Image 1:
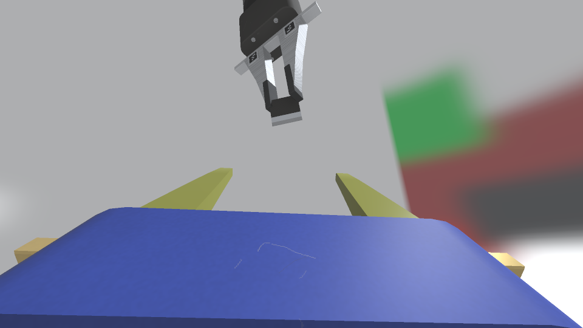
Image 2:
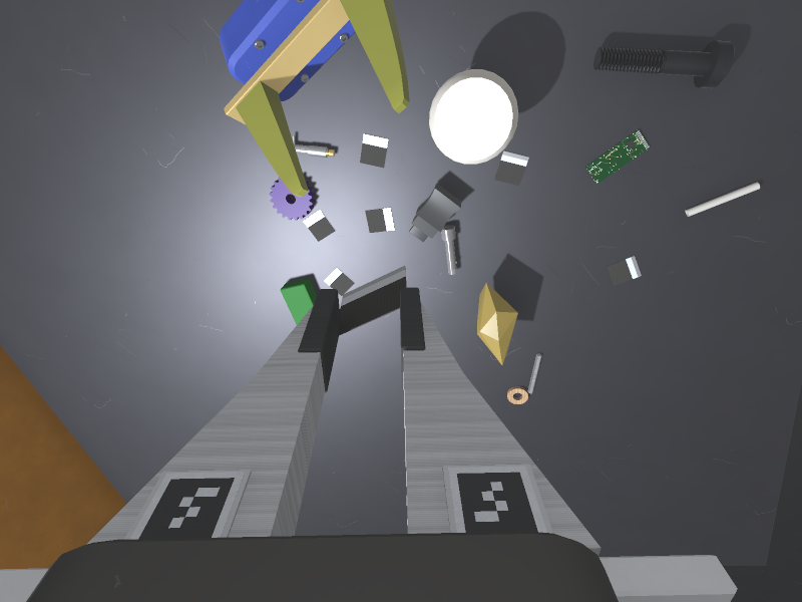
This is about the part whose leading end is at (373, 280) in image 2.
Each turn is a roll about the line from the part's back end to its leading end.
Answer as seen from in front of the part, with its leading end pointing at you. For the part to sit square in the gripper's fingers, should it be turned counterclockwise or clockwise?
Counterclockwise
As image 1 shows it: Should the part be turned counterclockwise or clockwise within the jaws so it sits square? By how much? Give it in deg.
Counterclockwise, 26.1°
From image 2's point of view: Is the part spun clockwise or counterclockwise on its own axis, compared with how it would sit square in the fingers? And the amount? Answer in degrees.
Counterclockwise, 26.1°
